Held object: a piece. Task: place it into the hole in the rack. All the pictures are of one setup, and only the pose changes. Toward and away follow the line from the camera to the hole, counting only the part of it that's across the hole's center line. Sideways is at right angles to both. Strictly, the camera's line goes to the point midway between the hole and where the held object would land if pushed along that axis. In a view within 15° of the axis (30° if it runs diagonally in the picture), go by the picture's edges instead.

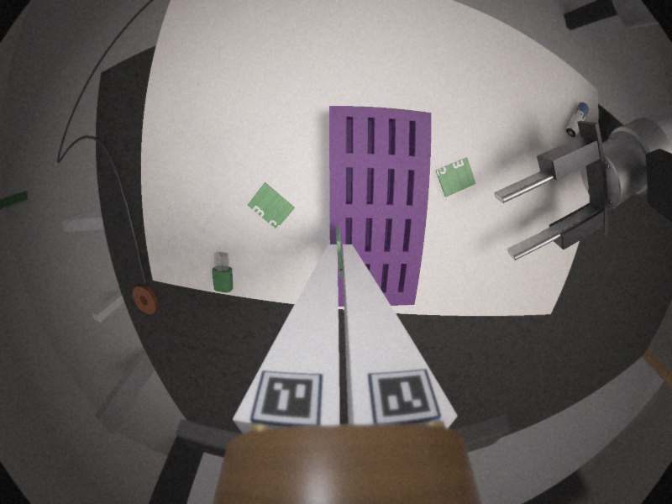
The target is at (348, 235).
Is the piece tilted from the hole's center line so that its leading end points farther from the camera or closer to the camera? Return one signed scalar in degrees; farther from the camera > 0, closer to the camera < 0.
-3
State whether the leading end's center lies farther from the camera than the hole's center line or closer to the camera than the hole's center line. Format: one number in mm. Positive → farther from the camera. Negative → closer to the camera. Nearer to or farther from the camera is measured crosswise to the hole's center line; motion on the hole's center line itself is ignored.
2.1
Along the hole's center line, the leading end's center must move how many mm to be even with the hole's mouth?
Hard to tell at this size: about 0 to 7 mm. A closer look would help.

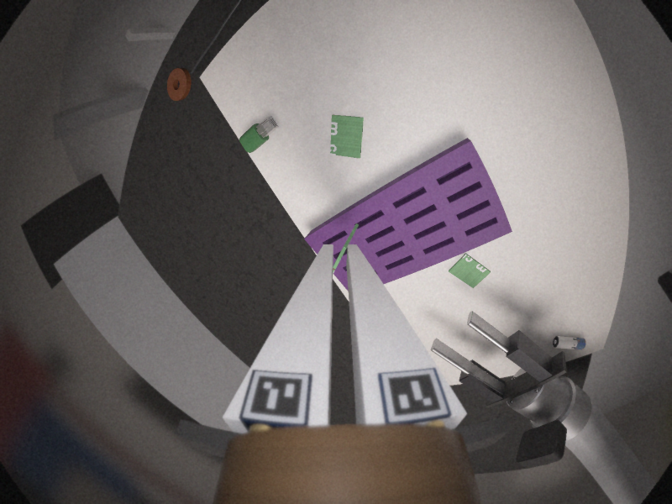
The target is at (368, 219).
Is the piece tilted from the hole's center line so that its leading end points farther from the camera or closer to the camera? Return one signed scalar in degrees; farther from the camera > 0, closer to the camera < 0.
2
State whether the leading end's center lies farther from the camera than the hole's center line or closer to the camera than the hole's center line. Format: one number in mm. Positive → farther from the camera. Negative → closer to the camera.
7.7
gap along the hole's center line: 20.6 mm
